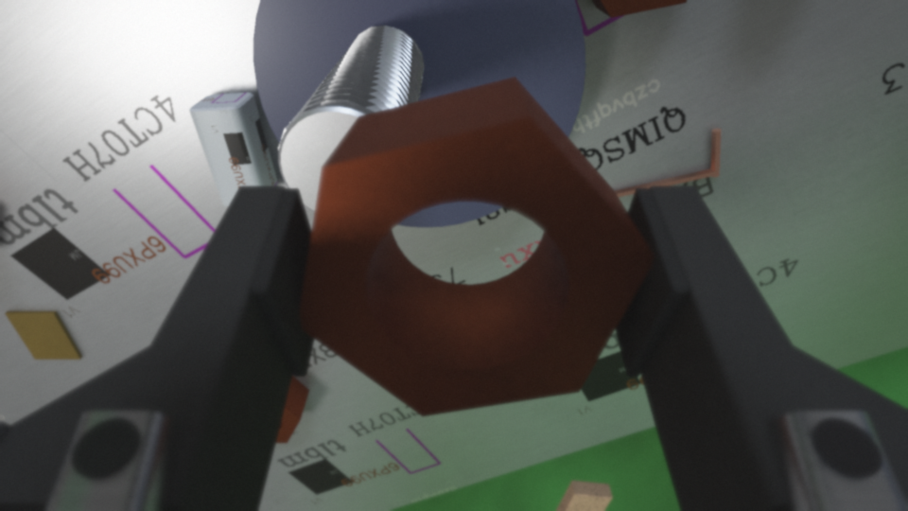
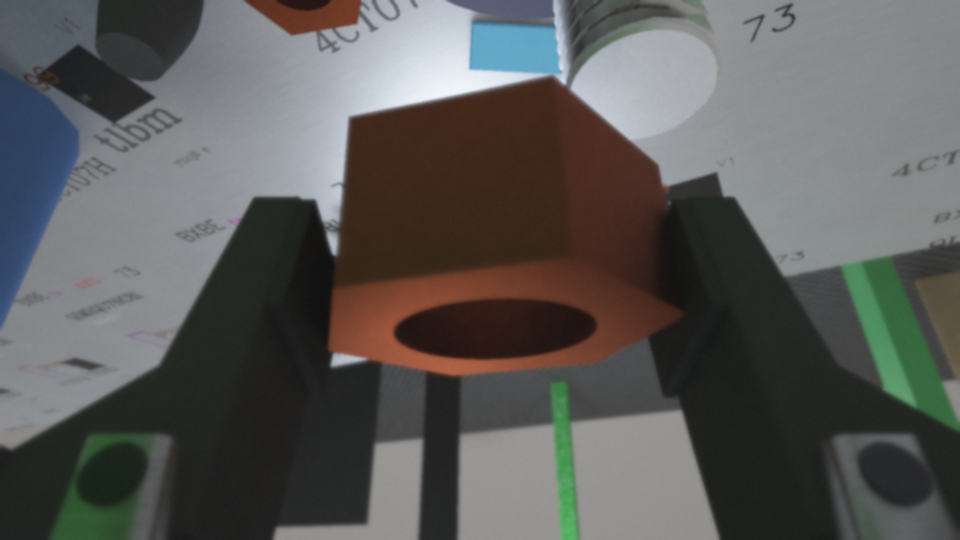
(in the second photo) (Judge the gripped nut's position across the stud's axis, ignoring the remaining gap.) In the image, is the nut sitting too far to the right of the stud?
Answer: No
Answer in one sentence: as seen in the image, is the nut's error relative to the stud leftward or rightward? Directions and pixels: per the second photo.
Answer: Its error is leftward.
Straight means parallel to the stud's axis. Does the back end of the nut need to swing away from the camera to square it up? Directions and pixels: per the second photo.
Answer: No
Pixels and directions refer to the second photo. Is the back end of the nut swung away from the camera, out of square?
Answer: Yes
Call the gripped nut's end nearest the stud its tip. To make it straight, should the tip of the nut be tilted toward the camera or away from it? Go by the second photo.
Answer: The tip should be tilted 4° away from the camera.
